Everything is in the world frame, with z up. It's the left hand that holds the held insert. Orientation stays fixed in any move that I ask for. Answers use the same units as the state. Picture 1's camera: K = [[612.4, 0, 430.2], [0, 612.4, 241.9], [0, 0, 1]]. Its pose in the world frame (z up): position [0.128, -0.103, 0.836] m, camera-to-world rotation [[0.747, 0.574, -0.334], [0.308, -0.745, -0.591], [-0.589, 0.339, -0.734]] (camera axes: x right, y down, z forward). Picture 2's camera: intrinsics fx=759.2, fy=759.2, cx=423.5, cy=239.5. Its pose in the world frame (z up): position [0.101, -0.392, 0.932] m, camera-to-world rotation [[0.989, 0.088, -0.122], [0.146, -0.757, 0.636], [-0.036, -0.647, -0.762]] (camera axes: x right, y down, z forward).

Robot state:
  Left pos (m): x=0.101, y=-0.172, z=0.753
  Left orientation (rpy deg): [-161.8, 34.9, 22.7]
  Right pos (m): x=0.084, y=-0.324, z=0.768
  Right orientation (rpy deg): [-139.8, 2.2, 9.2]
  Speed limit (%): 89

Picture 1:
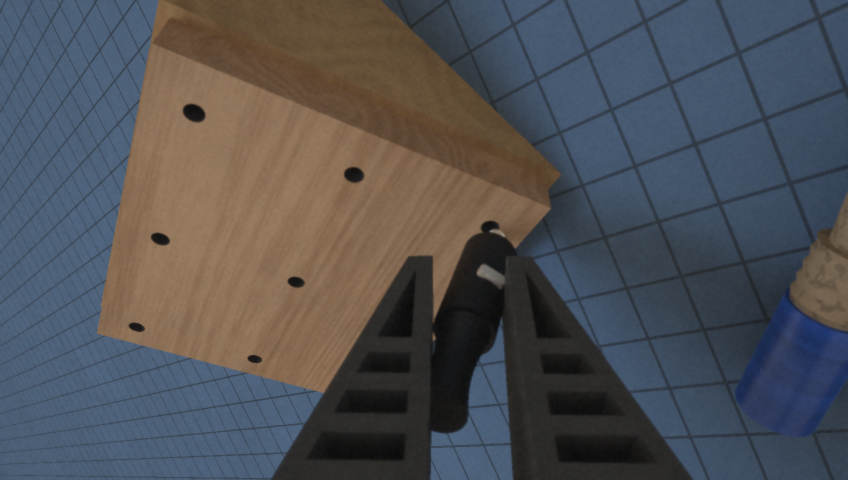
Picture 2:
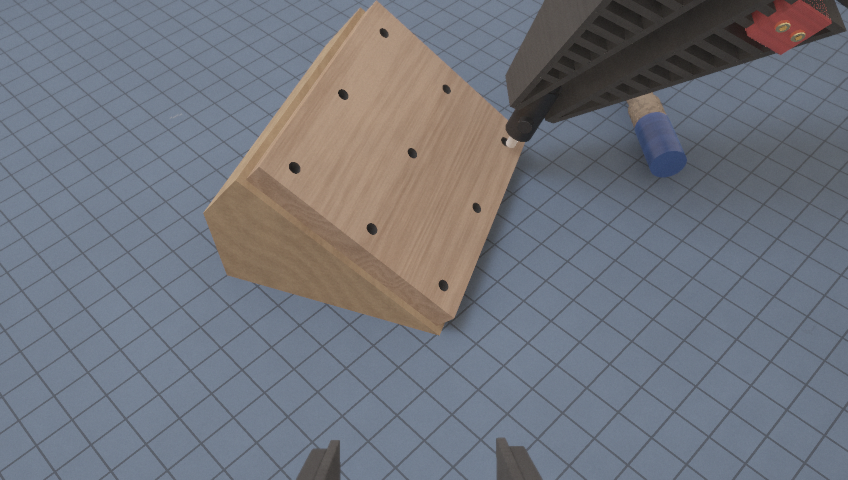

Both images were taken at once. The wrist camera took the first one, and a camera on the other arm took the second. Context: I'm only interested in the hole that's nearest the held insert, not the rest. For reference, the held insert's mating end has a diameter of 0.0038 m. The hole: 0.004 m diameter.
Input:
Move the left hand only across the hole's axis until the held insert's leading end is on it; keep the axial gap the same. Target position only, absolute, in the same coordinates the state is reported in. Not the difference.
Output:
x=0.100, y=-0.171, z=0.754
